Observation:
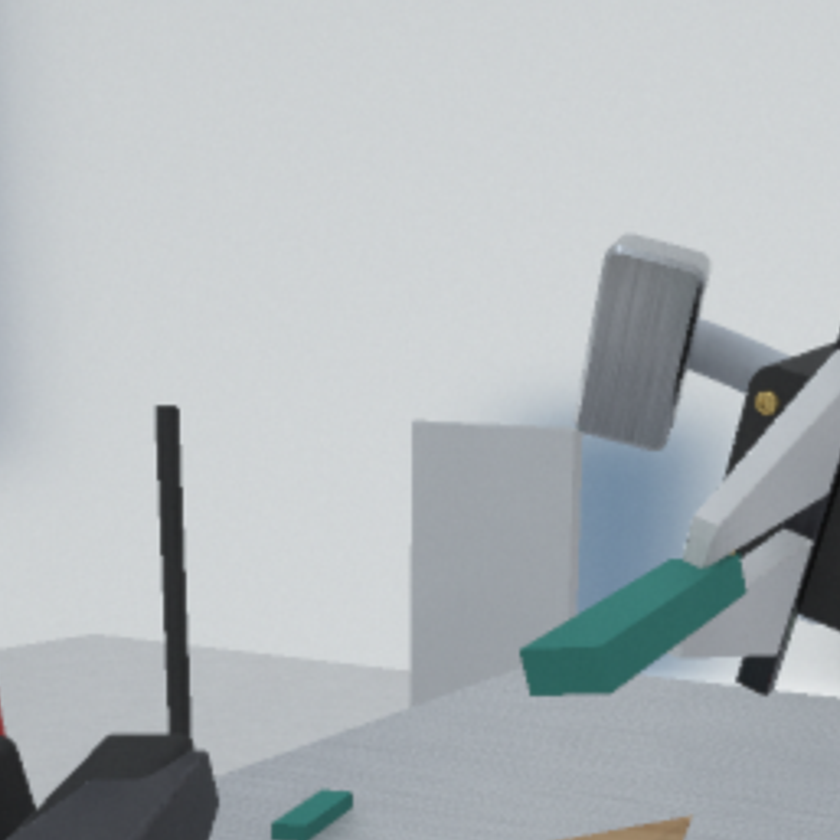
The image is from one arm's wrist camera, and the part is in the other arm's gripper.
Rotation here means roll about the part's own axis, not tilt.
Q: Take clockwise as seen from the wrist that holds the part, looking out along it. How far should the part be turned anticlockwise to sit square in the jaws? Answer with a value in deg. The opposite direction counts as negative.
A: +27

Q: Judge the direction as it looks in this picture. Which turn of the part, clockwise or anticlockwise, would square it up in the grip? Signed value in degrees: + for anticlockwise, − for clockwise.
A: -27

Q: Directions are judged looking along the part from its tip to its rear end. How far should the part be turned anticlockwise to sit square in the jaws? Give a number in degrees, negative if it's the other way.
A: -27

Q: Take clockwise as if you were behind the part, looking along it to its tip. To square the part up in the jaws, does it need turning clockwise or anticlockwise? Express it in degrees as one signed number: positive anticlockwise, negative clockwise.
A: +27
